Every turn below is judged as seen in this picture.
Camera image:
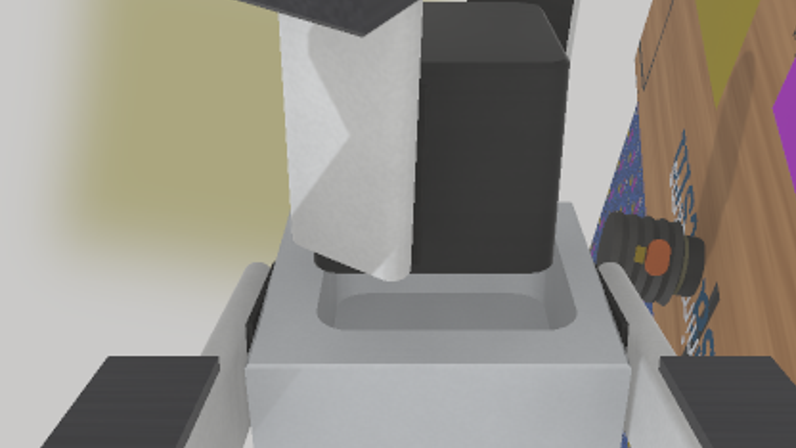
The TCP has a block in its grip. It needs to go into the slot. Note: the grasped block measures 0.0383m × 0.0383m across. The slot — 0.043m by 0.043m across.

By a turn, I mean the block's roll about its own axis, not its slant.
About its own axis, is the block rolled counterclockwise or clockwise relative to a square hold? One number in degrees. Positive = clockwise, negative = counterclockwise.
-30
